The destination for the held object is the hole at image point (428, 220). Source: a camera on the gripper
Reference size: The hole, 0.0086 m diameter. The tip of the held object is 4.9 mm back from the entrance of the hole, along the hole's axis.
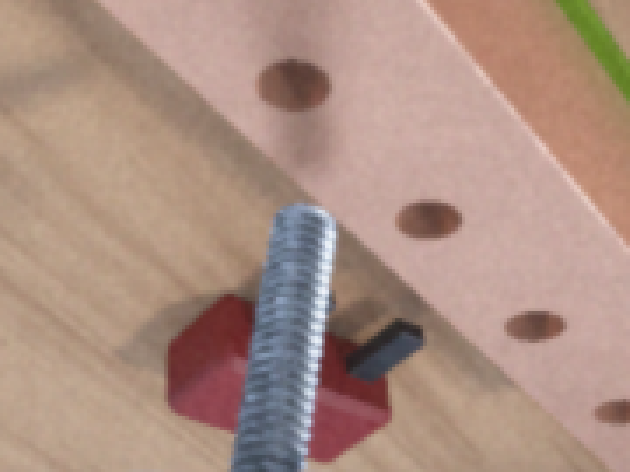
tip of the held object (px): [305, 221]
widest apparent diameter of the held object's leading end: 63 px
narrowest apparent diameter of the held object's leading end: 37 px
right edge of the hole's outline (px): [462, 220]
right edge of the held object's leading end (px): [336, 223]
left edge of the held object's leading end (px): [274, 218]
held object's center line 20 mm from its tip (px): [282, 367]
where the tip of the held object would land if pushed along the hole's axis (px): [306, 189]
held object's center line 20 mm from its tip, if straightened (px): [300, 370]
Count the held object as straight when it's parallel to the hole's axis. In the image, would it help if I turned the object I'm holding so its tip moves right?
No
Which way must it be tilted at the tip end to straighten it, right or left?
left
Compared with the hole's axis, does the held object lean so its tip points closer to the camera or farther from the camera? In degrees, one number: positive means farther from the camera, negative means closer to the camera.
1
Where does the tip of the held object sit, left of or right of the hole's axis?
left
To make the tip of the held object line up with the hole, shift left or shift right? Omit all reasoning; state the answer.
right
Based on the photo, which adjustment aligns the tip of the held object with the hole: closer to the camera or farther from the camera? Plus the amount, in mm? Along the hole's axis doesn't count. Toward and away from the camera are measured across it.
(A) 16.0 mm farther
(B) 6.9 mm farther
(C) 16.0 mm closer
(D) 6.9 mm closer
B
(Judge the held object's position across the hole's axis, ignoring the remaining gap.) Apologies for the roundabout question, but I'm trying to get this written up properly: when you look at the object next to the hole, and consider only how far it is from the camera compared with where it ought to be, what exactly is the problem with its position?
It's too close to the camera
